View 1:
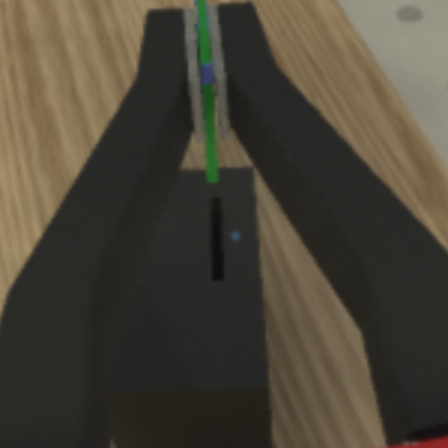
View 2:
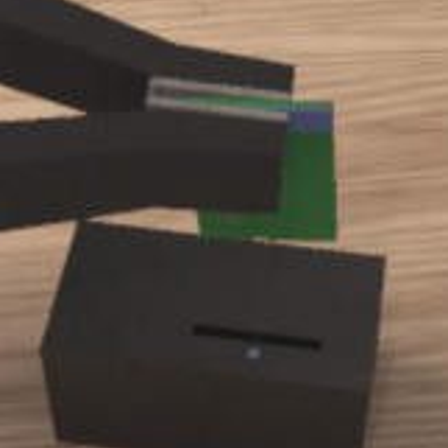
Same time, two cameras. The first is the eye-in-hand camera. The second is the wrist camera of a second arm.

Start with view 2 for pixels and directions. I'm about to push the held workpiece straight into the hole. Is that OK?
Not yet. Swing the held workpiece's top 4° to the right, pivoting on its bottom. Turn it 3° clockwise, as seen from its top. Move the held workpiece 2.0 mm to the left. Then slide it straight in.
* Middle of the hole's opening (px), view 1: (216, 237)
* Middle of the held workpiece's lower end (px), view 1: (208, 138)
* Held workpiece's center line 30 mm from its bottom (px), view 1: (203, 28)
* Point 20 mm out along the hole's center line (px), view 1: (211, 175)
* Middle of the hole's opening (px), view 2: (257, 337)
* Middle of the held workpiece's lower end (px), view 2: (268, 236)
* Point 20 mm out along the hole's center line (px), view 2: (257, 268)
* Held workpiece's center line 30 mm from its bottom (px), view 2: (257, 112)
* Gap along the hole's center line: 29.0 mm
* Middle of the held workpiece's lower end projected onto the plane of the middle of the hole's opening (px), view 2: (267, 338)
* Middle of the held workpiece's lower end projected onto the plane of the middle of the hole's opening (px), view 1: (216, 230)
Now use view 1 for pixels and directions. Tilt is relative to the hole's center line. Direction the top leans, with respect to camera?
Toward the camera.
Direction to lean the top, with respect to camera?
Away from the camera.
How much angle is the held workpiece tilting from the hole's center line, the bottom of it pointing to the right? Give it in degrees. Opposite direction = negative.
-1
